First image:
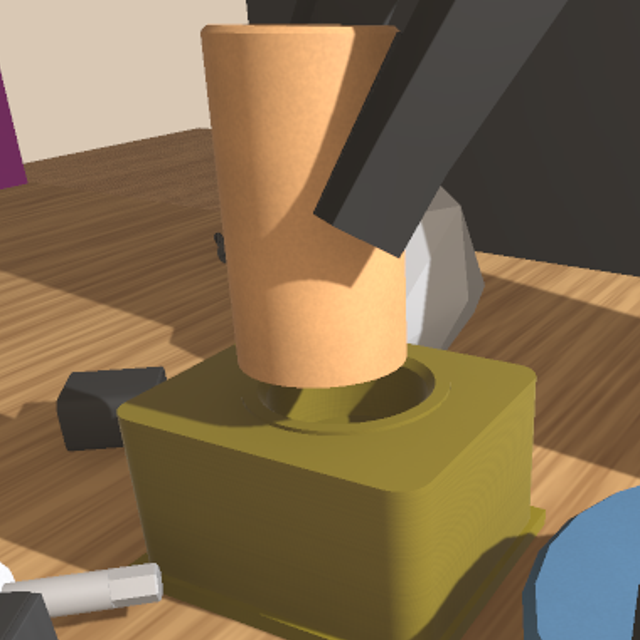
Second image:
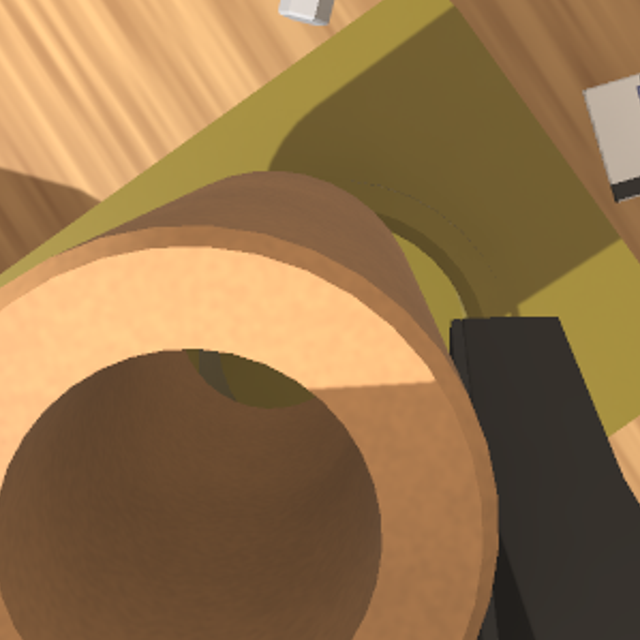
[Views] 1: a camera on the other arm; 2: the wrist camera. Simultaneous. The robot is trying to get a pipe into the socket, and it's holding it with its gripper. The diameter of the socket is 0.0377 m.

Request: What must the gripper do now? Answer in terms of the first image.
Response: Swing the pipe's tail end 3° toward the camera, pivoting on its tip. Shift the pipe 4.8 mm right and 9.5 mm away from the camera. Then push it straight in.
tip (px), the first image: (323, 356)
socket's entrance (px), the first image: (346, 383)
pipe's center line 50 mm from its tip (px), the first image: (307, 112)
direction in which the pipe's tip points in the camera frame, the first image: [-0.01, 0.89, 0.45]
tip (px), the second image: (271, 318)
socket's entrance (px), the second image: (335, 361)
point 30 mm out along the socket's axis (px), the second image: (322, 422)
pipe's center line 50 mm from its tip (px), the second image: (221, 453)
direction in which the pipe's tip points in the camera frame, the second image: [-0.03, -0.04, 1.00]
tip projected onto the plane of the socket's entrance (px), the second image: (280, 304)
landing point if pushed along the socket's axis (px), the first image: (327, 402)
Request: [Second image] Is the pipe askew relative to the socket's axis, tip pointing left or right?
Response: left
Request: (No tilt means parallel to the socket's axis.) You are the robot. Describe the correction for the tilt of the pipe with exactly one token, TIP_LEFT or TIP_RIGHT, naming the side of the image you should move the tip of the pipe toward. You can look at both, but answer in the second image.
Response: TIP_RIGHT
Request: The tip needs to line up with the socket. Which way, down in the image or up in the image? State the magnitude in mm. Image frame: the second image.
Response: down, 7.7 mm
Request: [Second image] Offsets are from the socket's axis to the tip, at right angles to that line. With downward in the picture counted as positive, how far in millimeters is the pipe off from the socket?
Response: -7.7 mm
